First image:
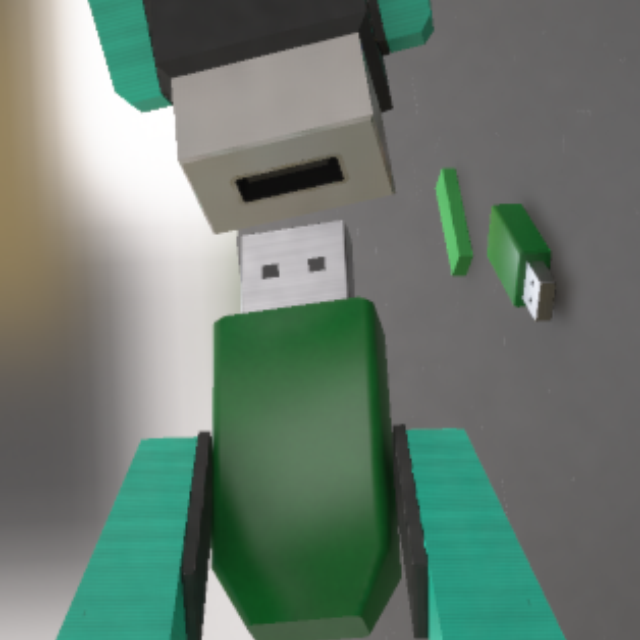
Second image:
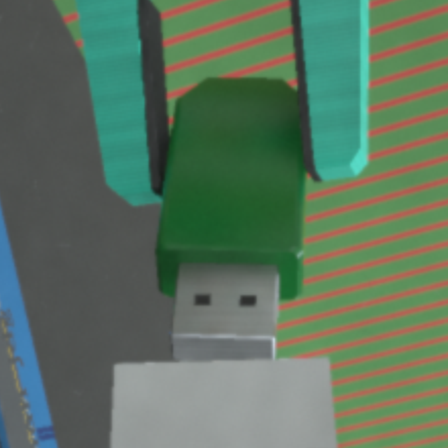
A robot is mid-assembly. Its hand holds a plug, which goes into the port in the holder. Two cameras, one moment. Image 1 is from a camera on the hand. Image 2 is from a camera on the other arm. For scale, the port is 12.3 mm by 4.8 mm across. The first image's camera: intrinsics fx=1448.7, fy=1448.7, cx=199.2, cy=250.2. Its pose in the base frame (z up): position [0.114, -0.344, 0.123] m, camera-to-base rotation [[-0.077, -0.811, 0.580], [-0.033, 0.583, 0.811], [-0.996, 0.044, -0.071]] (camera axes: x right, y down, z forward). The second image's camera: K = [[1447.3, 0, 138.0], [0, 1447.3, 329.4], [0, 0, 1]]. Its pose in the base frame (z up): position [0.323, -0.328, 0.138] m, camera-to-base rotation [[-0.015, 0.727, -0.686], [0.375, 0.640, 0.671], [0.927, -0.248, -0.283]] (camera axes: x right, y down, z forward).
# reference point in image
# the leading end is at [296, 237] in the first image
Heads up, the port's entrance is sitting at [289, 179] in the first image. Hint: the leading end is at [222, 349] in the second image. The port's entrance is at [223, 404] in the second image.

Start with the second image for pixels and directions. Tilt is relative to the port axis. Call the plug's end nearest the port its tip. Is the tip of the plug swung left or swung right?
It's swung left.
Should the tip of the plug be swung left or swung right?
It should be swung right.
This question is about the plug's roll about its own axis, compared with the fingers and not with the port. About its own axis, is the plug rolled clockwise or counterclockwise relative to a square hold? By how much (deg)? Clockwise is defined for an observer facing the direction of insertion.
counterclockwise, 11°
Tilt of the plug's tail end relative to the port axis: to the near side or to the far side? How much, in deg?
near side, 1°
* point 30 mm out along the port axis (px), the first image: [319, 402]
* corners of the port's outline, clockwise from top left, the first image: [233, 179], [336, 155], [344, 180], [244, 203]
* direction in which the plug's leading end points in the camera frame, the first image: [0.01, -0.82, 0.58]
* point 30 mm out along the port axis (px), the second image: [219, 221]
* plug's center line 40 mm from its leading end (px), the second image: [241, 124]
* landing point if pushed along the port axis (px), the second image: [223, 405]
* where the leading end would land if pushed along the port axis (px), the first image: [289, 180]
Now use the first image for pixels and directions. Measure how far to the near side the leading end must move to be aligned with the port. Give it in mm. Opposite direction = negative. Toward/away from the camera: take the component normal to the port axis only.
0.1
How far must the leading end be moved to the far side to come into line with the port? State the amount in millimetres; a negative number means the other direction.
-0.1
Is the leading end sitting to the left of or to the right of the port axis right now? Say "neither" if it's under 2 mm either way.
neither
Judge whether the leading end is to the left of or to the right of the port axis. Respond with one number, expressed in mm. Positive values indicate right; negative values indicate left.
-0.1
